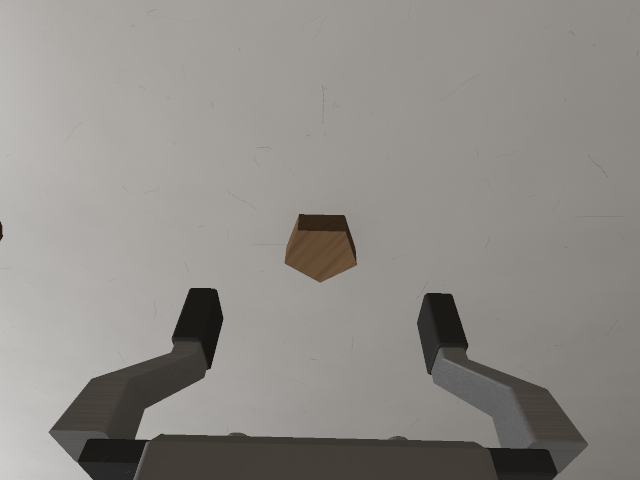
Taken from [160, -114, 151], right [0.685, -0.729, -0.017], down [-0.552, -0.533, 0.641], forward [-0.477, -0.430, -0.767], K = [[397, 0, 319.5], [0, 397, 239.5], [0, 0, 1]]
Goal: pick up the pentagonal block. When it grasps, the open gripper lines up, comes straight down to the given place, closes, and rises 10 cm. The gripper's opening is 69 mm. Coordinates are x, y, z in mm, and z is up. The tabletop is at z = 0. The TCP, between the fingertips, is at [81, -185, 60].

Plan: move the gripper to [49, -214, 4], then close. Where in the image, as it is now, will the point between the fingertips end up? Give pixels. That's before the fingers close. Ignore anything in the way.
[320, 278]

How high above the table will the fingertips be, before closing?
4 mm

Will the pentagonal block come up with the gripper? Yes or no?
No

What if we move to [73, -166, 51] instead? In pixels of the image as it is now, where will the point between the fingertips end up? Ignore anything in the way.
[264, 274]

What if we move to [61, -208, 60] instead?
[327, 357]
